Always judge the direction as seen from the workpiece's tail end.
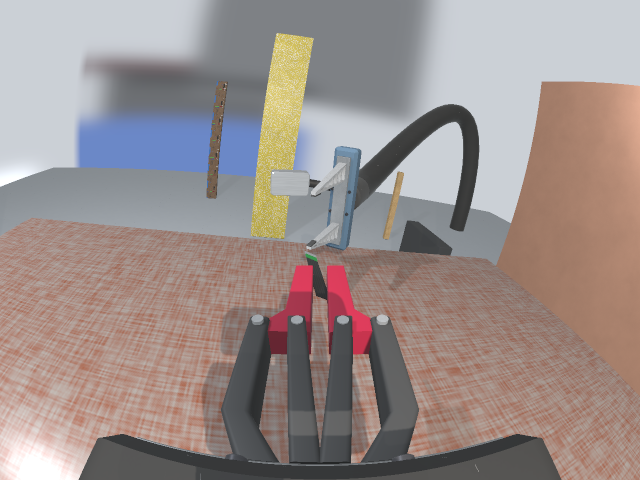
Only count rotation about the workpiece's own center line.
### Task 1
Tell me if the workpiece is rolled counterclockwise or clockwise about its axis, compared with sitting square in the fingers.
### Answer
clockwise

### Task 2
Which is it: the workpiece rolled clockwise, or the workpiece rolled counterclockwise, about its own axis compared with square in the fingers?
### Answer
clockwise
